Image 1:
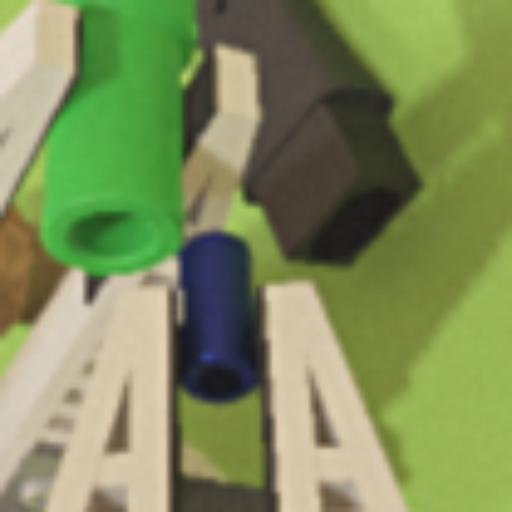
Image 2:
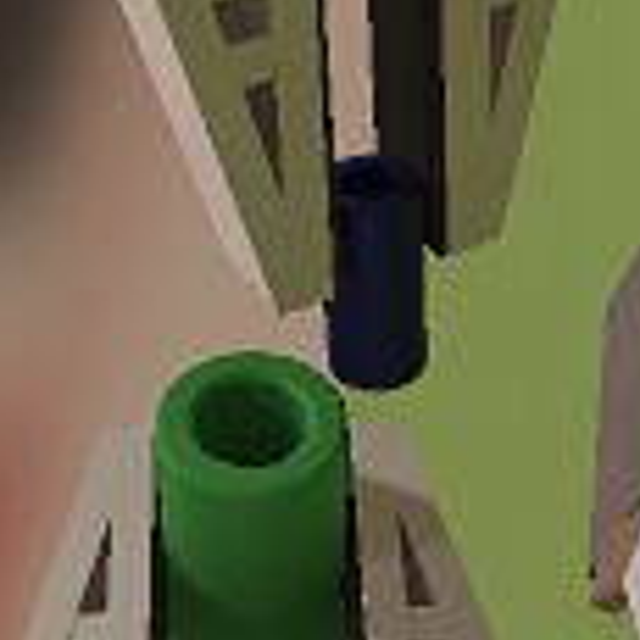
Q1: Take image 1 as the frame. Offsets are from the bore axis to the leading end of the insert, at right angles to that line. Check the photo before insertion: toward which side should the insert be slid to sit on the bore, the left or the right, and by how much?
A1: The left, 9 mm
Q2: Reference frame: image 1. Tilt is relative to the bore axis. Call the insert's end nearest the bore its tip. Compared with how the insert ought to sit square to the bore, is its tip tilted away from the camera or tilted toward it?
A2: Away from the camera
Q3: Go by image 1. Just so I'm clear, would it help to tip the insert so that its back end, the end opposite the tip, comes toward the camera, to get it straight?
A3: No
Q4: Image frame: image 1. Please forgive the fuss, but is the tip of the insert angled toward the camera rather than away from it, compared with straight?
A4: No
